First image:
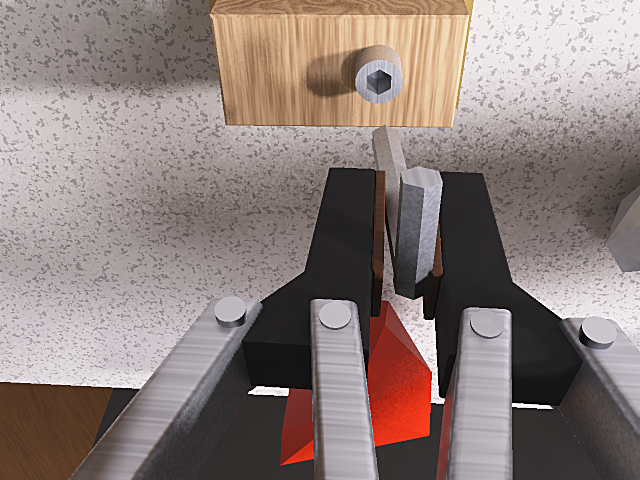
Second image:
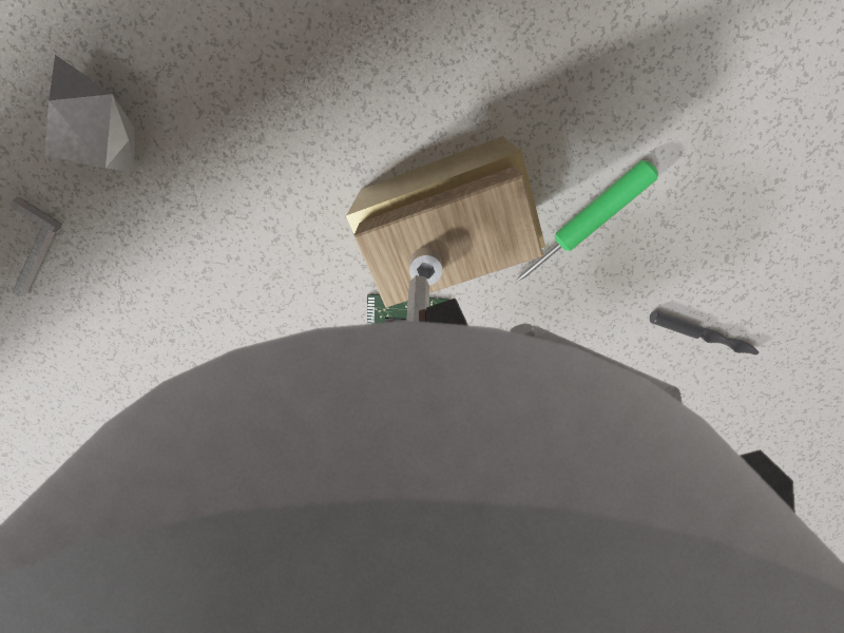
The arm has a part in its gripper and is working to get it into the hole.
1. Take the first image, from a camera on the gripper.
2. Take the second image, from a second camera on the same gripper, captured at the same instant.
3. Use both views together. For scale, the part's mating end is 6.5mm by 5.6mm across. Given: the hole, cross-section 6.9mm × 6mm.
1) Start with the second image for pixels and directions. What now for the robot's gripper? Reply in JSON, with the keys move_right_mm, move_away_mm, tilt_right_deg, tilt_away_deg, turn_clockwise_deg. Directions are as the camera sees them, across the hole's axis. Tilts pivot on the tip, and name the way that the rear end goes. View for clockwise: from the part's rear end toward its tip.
{"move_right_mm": 2.3, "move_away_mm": 3.4, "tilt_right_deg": 1, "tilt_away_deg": -7, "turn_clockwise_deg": 0}
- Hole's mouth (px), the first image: [379, 82]
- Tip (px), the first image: [384, 136]
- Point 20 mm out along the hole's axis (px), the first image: [381, 124]
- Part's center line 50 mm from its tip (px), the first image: [412, 272]
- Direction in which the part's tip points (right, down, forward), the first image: [-0.01, -0.58, 0.82]
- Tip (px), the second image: [419, 282]
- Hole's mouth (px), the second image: [425, 270]
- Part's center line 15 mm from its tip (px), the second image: [418, 308]
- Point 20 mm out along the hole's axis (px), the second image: [426, 294]
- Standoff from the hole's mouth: 19 mm
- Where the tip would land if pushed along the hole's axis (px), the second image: [419, 262]
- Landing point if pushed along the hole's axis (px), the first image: [382, 96]
